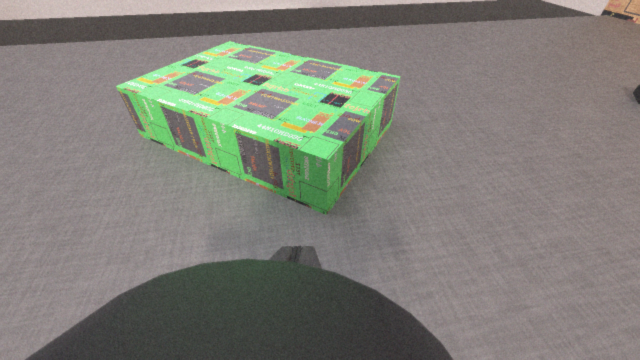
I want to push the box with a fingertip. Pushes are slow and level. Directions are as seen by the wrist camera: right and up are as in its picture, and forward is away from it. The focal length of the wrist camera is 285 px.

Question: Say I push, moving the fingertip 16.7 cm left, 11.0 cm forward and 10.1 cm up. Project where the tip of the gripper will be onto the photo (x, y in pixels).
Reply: (127, 115)

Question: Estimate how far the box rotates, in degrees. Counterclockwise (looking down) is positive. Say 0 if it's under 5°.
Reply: 0

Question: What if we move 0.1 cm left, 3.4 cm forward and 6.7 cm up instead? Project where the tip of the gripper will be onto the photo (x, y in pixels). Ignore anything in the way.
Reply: (300, 140)
